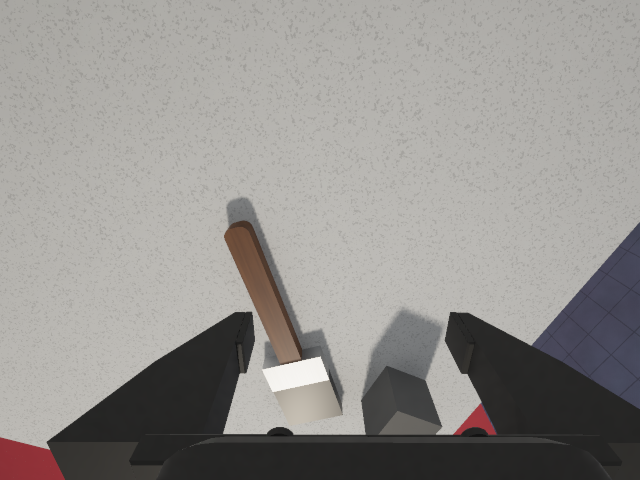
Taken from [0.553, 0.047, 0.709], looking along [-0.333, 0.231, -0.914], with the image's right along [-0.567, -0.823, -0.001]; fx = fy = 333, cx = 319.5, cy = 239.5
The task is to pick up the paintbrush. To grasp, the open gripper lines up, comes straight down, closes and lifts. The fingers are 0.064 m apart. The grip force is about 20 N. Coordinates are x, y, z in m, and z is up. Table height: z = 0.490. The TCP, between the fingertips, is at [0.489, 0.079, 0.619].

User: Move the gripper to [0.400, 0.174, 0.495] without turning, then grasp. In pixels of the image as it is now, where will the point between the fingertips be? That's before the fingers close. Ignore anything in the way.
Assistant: [299, 353]

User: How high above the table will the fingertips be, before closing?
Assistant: 0.005 m

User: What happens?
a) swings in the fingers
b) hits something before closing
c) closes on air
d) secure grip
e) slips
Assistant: d
